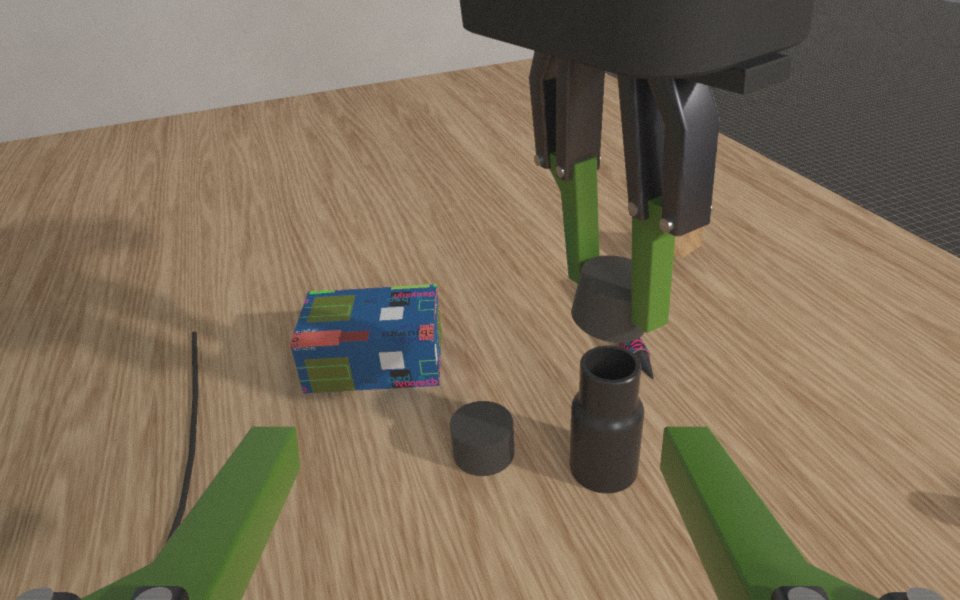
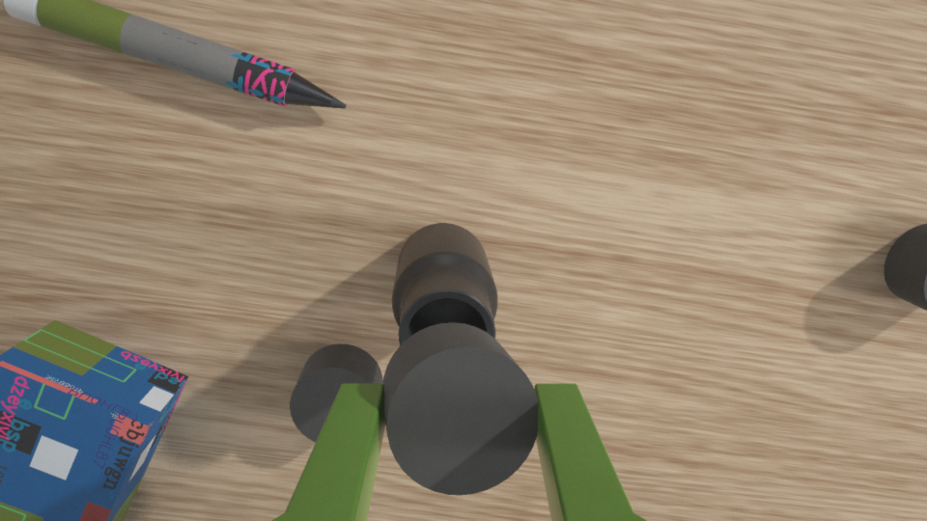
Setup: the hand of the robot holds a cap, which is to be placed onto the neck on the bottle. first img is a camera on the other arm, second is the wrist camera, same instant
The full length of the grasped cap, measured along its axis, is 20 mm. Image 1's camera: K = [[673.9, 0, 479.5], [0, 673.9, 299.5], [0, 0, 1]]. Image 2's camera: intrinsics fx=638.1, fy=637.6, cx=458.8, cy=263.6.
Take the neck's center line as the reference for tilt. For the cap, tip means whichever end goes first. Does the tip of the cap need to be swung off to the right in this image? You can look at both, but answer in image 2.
Yes.
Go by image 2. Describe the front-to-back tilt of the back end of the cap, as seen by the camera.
Leaning toward the camera
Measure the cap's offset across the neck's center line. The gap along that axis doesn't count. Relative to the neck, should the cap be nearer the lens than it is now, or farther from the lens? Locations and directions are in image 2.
Nearer
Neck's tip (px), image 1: (610, 363)
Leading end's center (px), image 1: (608, 318)
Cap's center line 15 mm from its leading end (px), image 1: (617, 288)
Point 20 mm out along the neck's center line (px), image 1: (613, 325)
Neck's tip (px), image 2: (447, 335)
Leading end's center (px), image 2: (449, 387)
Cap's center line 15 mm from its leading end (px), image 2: (460, 412)
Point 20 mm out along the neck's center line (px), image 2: (449, 369)
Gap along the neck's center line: 24.0 mm
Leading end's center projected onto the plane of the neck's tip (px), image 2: (446, 344)
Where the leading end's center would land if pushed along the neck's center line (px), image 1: (605, 365)
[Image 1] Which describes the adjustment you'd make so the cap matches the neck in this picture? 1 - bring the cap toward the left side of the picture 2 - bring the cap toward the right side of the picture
2
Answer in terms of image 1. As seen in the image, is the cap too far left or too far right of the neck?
Too far left
